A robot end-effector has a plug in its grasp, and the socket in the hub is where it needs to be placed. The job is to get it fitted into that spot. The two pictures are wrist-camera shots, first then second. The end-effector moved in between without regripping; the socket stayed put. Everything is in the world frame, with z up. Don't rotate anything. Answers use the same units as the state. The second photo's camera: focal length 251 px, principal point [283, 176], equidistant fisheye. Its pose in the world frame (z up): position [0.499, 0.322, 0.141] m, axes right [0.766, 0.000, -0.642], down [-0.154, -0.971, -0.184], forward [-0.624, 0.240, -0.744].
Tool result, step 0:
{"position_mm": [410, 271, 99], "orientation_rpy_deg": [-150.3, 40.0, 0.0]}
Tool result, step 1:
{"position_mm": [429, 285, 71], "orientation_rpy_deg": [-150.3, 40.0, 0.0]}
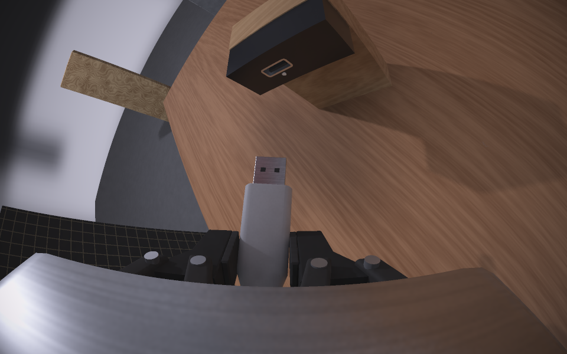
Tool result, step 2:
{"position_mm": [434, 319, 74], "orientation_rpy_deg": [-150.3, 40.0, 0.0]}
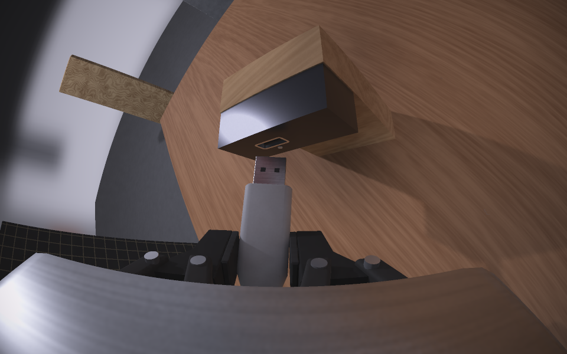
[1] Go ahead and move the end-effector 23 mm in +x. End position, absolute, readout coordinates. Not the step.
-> [457, 319, 74]
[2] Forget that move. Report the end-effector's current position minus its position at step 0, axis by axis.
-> [24, 48, -25]
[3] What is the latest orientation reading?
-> [-150.3, 40.0, 0.0]
